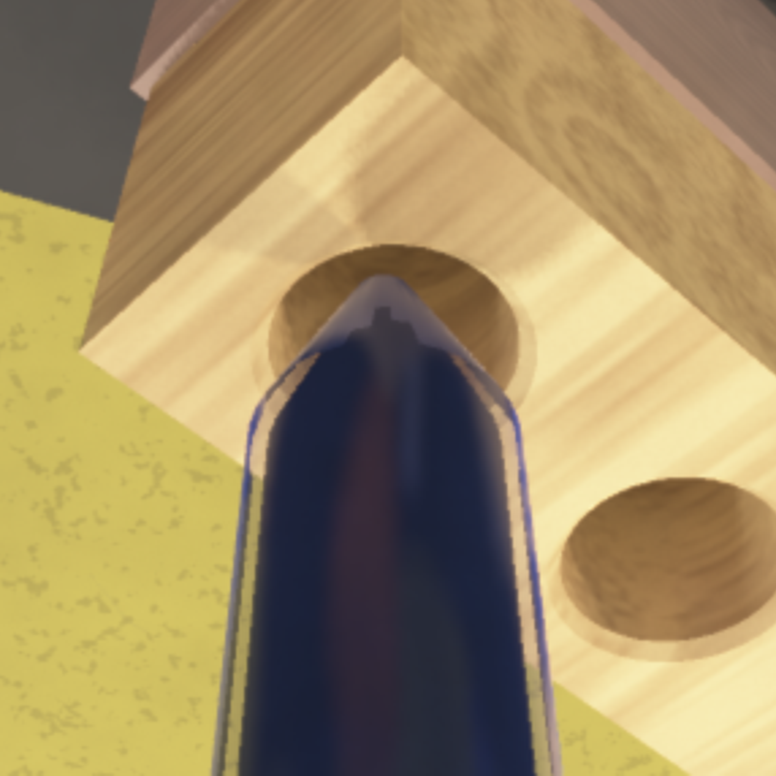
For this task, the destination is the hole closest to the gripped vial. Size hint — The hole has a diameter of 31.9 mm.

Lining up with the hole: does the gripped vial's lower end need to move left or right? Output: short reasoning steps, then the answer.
Leading end at (383, 299), hole at (394, 358)
Gap along the axis ≈ 5.5 mm
Pushed straight in, it lands at (383, 272)
Its miss has a component of 10.1 px left
Scale that way ≈ 8.13 px/mm
Offset = 10.1 / 8.13 = 1.2 mm
Answer: Right
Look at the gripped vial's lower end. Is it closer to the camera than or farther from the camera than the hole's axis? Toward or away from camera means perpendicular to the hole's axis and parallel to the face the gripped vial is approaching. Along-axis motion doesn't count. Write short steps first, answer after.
Leading end at (383, 299), hole at (394, 358)
Gap along the axis ≈ 5.5 mm
Pushed straight in, it lands at (383, 272)
Its miss has a component of 86.0 px closer to the camera
Scale that way ≈ 6.5 px/mm
Offset = 86.0 / 6.5 = 13.2 mm
Answer: Closer
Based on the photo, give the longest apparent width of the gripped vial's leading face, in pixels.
61
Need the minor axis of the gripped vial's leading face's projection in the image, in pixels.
48
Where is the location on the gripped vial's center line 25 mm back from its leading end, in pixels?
(384, 444)
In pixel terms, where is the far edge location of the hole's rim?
(393, 454)
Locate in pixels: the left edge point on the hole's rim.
(266, 358)
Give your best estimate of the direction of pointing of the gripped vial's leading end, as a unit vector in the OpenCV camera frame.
[-0.01, -0.51, 0.86]
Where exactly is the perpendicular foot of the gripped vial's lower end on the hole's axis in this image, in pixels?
(394, 386)
